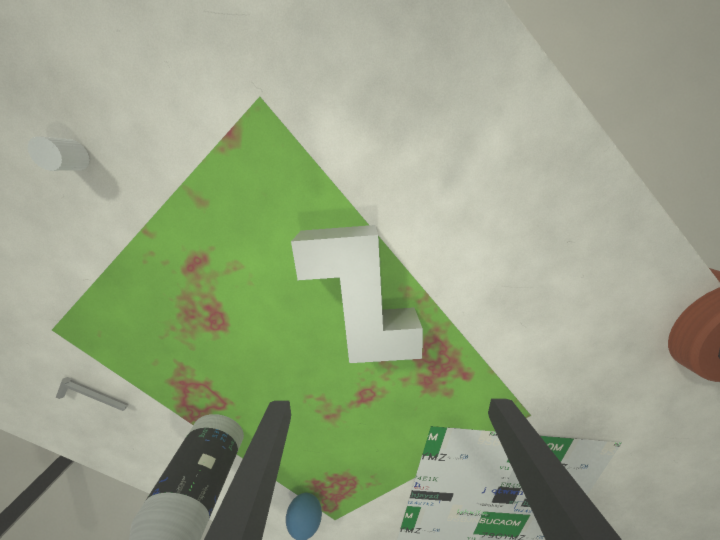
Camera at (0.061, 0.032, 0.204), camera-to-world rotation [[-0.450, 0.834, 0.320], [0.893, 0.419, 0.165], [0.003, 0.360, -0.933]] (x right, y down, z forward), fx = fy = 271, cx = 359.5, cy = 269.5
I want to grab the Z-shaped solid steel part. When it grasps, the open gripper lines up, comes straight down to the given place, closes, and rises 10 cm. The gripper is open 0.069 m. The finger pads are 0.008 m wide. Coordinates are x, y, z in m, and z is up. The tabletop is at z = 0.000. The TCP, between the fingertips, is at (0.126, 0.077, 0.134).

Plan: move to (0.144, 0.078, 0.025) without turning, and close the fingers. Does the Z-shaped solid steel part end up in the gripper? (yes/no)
yes

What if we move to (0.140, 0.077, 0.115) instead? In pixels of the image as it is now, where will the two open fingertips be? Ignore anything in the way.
(289, 391) and (450, 390)

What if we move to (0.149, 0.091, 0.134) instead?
(302, 459) and (482, 458)
